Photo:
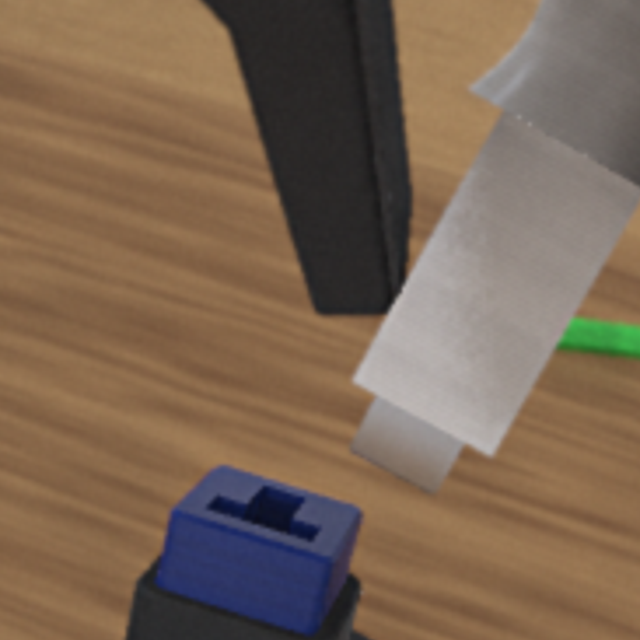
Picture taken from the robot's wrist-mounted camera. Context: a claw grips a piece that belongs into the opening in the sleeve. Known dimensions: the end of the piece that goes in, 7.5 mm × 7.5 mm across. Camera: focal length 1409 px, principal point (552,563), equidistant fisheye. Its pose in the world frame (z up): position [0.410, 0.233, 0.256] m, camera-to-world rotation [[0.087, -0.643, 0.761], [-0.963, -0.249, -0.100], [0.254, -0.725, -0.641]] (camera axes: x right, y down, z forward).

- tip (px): (394,461)
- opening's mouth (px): (272,507)
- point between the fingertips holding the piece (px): (545,254)
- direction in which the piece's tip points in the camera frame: [-0.50, 0.83, 0.27]
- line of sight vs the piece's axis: 75°
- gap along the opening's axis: 5.1 mm
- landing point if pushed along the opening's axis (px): (378,519)
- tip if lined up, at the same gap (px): (286,447)

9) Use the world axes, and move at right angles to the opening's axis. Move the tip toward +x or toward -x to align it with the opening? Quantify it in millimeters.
3.6 mm -x

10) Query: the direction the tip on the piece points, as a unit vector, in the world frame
[-0.37, 0.25, -0.90]

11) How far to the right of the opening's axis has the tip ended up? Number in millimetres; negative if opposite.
8.3

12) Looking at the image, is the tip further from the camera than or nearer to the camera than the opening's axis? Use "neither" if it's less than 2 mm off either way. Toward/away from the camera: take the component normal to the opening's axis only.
further

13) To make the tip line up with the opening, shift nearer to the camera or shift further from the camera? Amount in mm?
3.4 mm nearer

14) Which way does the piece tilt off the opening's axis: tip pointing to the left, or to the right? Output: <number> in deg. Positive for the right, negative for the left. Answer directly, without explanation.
-13

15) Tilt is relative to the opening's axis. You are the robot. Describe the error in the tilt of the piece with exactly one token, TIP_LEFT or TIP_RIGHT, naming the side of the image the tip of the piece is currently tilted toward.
TIP_LEFT

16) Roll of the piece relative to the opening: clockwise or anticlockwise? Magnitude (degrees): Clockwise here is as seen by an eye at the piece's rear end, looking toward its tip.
4° anticlockwise

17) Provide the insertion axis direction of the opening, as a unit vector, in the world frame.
[-0.34, 0.02, -0.94]

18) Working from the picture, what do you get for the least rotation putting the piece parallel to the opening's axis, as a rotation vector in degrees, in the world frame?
[-12, -2, 4]
